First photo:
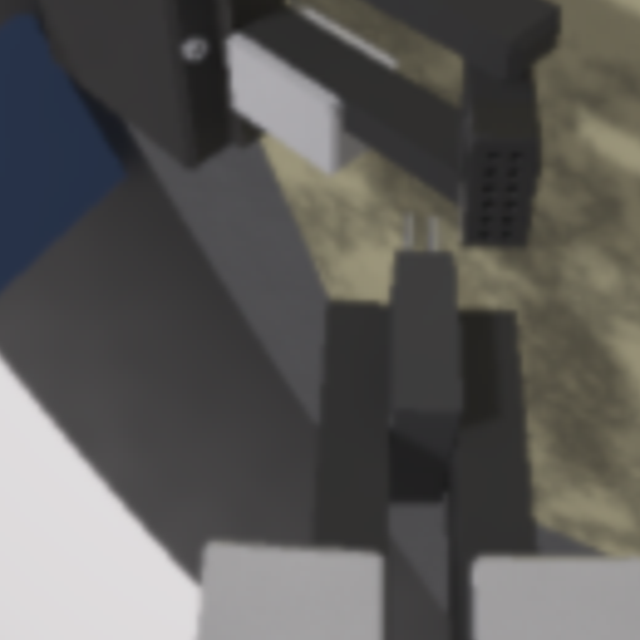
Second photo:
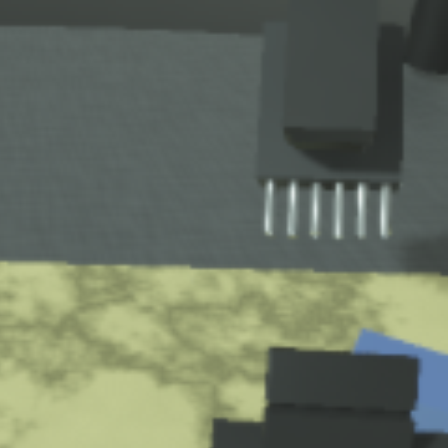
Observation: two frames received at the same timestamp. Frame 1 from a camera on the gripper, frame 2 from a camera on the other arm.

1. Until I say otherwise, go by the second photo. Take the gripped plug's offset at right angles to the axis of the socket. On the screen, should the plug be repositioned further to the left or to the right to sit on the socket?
It should be repositioned further to the right.
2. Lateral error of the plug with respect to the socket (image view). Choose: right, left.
Left
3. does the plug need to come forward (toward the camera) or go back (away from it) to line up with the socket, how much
back, 13.6 mm
